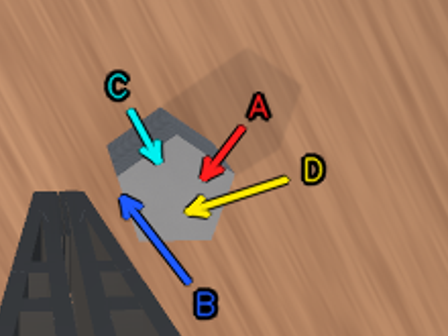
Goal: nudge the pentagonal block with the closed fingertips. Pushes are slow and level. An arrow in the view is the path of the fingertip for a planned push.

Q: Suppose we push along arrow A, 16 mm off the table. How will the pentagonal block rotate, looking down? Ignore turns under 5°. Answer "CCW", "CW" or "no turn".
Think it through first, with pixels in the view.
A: The push goes from (241, 128) to (204, 177).
In the view, it goes mostly down.
The center of mass is at (167, 176).
The push's line passes right of the center of mass.
Pushing down, right of the center of mass, turns it clockwise.
Answer: CW
